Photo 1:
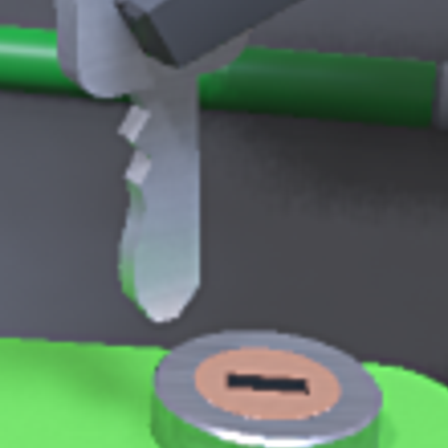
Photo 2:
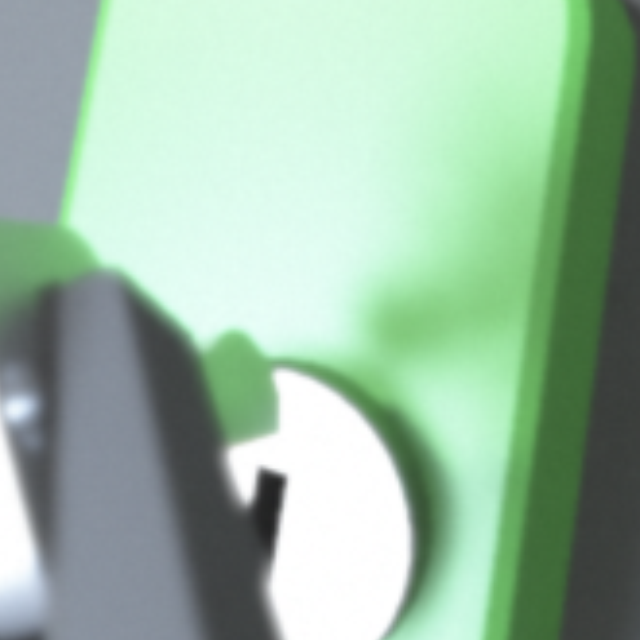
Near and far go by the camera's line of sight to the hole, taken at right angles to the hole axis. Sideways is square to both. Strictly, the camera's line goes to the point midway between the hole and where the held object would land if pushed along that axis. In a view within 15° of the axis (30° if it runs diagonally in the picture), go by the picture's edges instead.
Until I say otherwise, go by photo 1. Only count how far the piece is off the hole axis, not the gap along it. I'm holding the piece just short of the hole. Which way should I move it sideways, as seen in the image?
Right.
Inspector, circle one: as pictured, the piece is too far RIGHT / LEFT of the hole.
Left
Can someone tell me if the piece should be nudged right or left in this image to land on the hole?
It should be nudged right.
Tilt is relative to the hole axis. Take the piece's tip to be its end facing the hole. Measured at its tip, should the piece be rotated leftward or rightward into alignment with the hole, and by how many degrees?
Leftward, 4°
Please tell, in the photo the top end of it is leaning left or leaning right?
left
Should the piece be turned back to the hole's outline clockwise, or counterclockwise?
clockwise
